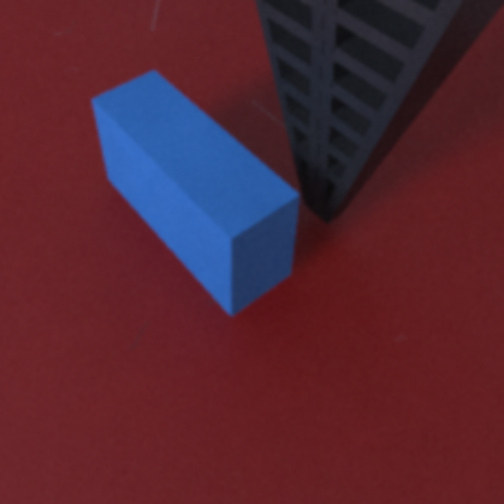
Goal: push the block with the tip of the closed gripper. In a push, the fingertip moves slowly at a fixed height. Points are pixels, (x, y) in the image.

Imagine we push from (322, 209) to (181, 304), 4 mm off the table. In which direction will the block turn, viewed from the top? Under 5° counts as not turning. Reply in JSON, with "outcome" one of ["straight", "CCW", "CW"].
{"outcome": "CW"}
